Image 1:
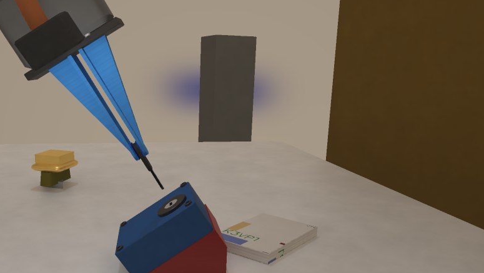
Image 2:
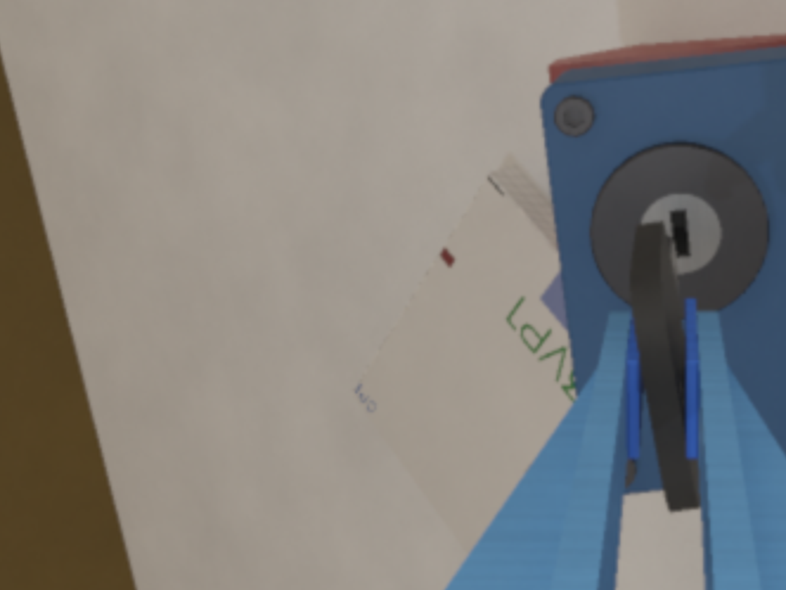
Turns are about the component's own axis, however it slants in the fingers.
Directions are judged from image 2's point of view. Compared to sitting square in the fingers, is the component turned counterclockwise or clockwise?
counterclockwise
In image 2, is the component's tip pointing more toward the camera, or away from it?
away
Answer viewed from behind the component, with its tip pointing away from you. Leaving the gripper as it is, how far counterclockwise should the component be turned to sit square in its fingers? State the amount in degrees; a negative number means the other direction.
-9.3
